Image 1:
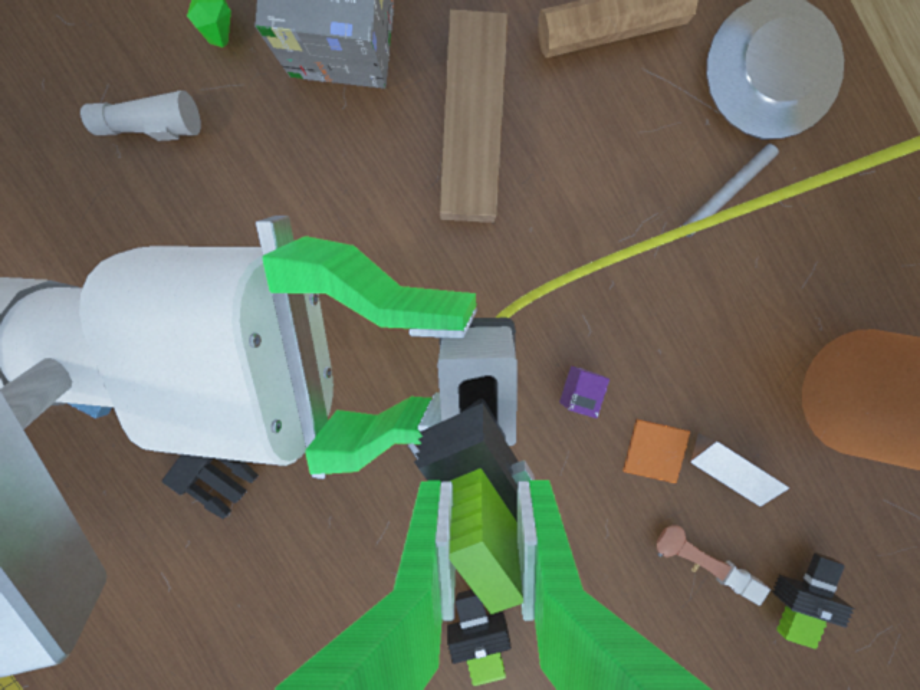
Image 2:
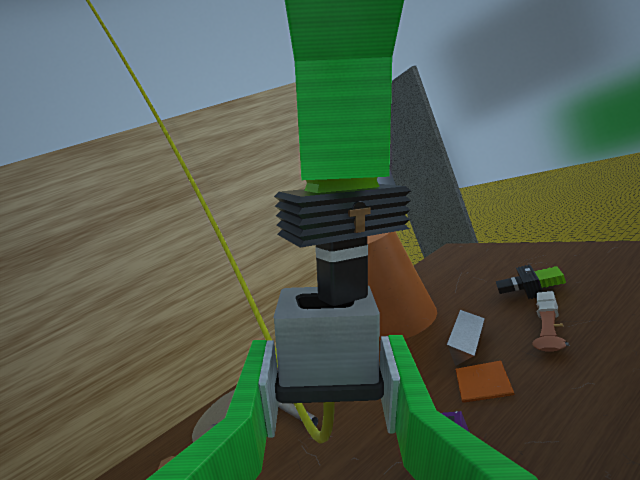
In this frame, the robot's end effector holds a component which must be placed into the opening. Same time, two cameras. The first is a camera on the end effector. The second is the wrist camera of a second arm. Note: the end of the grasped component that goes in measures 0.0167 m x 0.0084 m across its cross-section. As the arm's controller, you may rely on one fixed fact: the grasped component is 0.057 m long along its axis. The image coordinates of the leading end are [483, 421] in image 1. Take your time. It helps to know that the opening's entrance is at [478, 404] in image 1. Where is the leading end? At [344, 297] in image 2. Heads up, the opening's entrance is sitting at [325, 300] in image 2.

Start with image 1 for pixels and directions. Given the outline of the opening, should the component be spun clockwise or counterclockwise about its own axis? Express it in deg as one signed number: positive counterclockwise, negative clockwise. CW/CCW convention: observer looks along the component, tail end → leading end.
-27
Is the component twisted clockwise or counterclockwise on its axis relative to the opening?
counterclockwise
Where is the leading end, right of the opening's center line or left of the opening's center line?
right
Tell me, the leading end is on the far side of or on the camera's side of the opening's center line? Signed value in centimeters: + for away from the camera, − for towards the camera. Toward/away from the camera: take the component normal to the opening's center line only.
0.64
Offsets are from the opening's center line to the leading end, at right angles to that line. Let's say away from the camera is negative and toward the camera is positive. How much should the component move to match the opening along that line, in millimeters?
+6.4 mm
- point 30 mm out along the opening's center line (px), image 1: [479, 468]
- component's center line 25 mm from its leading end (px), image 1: [484, 475]
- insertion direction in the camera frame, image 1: [0.03, -0.43, 0.90]
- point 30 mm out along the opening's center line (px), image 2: [322, 210]
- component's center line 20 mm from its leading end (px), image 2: [343, 239]
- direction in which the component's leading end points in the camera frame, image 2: [0.04, 0.97, 0.25]
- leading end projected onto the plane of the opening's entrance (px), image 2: [344, 297]
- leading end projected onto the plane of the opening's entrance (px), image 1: [483, 421]
